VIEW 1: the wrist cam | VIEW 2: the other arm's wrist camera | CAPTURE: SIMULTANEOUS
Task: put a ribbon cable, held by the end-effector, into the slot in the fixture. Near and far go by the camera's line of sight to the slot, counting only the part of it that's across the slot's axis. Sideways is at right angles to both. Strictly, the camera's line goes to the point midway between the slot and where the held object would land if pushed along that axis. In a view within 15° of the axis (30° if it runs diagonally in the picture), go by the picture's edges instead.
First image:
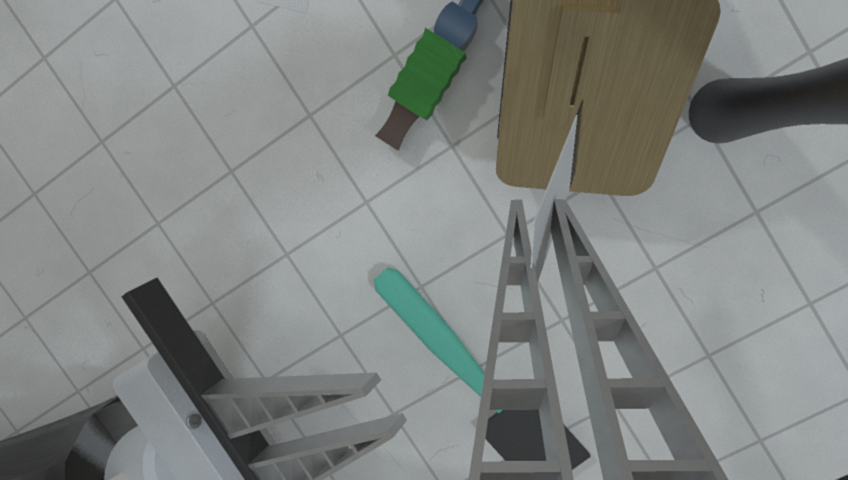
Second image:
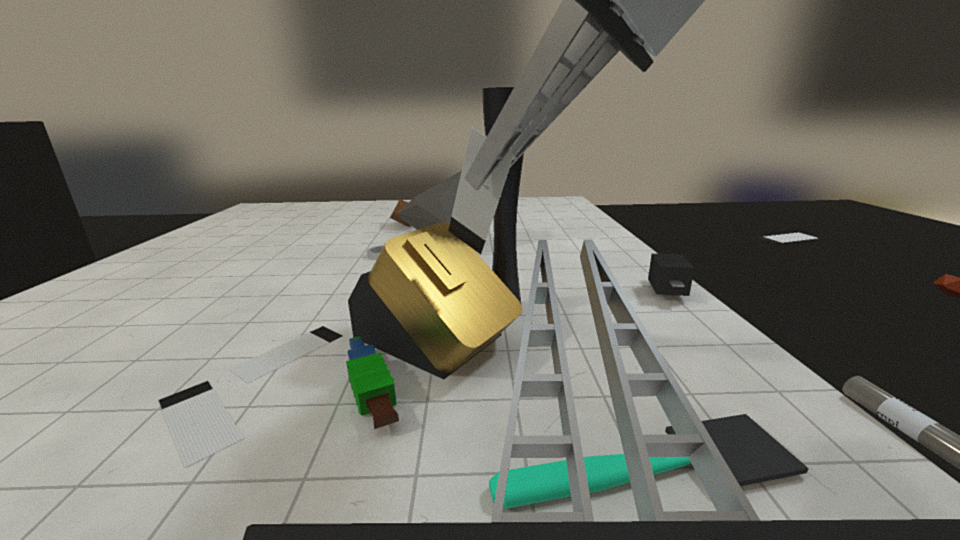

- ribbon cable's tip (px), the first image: (578, 137)
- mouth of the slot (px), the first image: (578, 73)
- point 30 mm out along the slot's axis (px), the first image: (584, 137)
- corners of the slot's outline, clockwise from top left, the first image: (584, 37), (588, 37), (573, 106), (569, 105)
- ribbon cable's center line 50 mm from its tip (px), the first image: (540, 241)
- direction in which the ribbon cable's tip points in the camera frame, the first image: [0.37, -0.57, 0.74]
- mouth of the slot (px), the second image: (437, 259)
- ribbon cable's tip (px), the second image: (464, 242)
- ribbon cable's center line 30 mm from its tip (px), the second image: (477, 196)
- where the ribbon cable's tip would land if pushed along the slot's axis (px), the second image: (445, 268)
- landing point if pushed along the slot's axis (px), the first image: (575, 93)

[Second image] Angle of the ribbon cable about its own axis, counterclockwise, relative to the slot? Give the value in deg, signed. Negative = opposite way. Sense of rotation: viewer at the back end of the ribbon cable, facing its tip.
6

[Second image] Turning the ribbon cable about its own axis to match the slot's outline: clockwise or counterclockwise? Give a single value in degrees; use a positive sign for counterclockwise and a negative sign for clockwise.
-6

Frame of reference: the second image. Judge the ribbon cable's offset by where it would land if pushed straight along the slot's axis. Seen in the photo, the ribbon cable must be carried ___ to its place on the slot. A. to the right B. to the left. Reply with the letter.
B

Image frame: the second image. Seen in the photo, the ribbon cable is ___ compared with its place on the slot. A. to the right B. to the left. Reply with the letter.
A

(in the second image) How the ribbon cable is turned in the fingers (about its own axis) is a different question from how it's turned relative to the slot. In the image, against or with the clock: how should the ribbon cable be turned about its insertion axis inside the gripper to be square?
with the clock

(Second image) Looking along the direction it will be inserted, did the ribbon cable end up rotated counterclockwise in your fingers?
Yes

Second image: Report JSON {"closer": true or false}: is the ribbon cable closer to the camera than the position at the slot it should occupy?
{"closer": true}

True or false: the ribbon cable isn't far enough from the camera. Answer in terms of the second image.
True

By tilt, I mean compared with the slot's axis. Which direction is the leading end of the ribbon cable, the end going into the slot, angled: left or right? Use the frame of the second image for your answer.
right

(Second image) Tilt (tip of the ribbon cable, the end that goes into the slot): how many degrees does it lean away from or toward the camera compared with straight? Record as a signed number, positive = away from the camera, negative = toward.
9°

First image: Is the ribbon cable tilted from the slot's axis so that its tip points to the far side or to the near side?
far side
